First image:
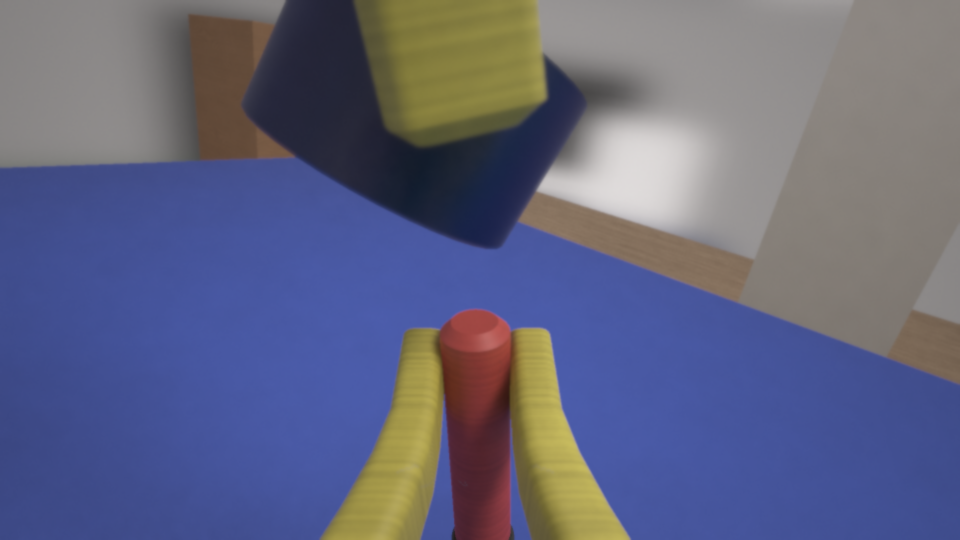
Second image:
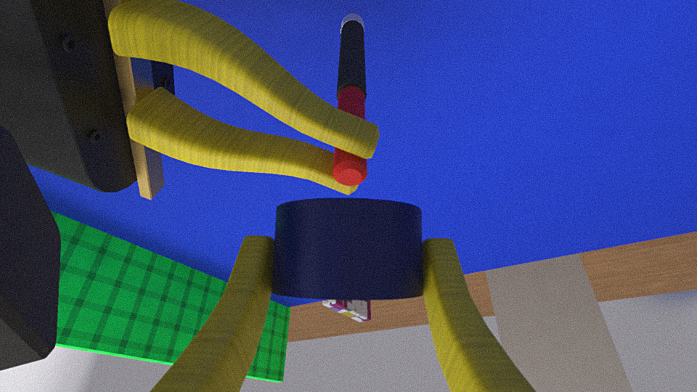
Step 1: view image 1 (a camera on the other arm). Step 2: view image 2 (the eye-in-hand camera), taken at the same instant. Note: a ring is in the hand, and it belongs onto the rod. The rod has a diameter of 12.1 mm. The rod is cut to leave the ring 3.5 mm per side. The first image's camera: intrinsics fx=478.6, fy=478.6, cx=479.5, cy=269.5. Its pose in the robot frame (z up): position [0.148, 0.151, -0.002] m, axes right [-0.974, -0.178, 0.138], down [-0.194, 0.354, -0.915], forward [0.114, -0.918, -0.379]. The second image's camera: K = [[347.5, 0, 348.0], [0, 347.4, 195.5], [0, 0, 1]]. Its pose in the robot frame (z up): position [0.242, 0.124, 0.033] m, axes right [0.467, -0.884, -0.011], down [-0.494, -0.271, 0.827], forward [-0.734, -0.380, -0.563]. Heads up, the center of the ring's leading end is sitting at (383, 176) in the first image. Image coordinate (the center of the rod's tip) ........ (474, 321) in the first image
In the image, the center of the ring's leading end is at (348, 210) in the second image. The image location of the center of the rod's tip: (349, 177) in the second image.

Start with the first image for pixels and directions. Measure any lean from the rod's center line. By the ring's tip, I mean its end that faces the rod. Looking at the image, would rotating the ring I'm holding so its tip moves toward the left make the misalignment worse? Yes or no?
Yes
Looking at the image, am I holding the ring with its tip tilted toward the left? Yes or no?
Yes
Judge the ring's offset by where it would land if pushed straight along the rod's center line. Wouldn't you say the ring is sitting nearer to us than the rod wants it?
Yes
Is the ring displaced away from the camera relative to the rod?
No
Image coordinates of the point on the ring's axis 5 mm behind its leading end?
(400, 144)
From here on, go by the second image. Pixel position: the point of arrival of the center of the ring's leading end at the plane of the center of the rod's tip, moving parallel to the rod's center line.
(349, 149)
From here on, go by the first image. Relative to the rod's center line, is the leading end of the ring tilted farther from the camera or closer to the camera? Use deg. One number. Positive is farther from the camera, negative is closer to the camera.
-7
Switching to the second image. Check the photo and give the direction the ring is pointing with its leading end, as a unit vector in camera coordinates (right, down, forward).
[0.02, -0.98, 0.18]
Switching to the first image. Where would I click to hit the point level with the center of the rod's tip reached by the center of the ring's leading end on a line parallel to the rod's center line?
(402, 335)
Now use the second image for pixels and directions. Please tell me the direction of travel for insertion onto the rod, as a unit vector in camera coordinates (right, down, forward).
[0.01, -0.72, 0.70]
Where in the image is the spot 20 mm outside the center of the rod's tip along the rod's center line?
(349, 221)
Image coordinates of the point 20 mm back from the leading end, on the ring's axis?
(347, 286)
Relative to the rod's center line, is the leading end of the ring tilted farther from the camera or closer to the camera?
Closer
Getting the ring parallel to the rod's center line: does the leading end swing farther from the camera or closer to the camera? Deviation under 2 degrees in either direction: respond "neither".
Farther
